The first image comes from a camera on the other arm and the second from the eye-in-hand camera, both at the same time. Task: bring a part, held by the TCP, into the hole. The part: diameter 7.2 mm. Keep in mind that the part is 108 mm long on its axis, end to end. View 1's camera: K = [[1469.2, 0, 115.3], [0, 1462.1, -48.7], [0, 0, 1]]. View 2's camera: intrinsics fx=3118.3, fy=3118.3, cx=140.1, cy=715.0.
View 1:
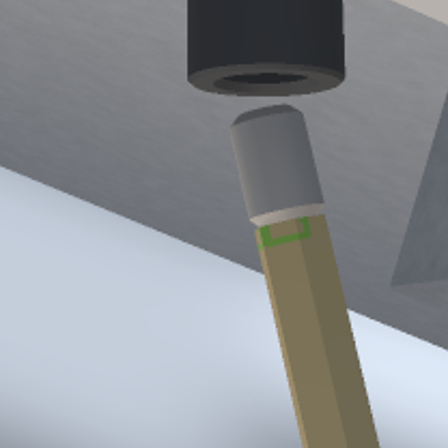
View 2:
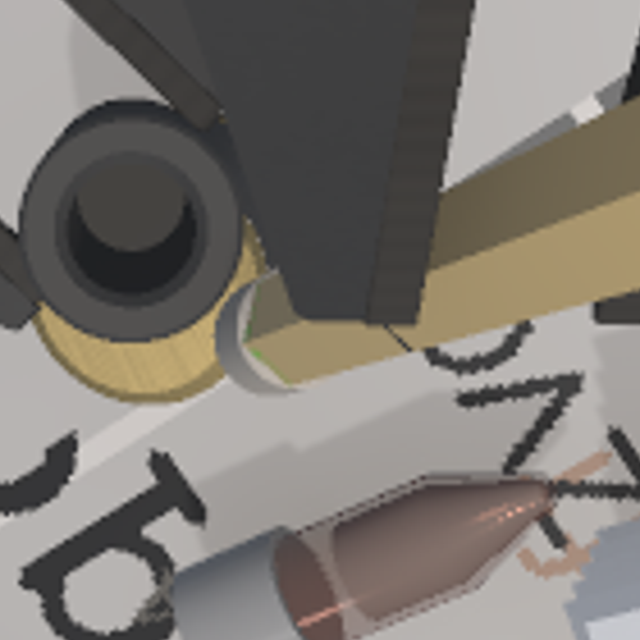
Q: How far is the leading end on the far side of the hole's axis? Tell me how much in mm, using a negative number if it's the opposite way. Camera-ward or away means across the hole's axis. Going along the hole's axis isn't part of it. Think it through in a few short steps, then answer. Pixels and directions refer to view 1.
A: Leading end at (263, 111), hole at (266, 83)
Gap along the axis ≈ 0.7 mm
Pushed straight in, it lands at (263, 104)
Its miss has a component of 20.8 px away from the camera
Scale that way ≈ 1.95 px/mm
Offset = 20.8 / 1.95 = 10.7 mm
Answer: 10.7
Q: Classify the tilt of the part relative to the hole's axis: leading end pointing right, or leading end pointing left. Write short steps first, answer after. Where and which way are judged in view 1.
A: Leading end at (263, 111)
20 mm back along its center line: (311, 321)
If it were straight, that would be at (267, 325)
The difference has a component of 44.3 px right
At about 10.93 px/mm, that's 44.3 / 10.93 = 4.1 mm
Its tail end leans asin(4.1 / 20) = 12° that way, so its leading end points left
Answer: left
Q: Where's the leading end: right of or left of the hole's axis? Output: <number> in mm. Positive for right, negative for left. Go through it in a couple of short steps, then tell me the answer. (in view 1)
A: Leading end at (263, 111), hole at (266, 83)
Gap along the axis ≈ 0.7 mm
Pushed straight in, it lands at (263, 104)
Its miss has a component of 2.8 px left
Scale that way ≈ 10.87 px/mm
Offset = 2.8 / 10.87 = 0.3 mm
Answer: -0.3
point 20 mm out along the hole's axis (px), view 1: (270, 313)
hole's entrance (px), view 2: (131, 230)
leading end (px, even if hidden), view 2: (269, 338)
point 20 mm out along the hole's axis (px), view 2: (131, 251)
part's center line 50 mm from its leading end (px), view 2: (459, 266)
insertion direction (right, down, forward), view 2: [0.00, -0.21, 0.98]
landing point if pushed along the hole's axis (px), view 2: (268, 337)
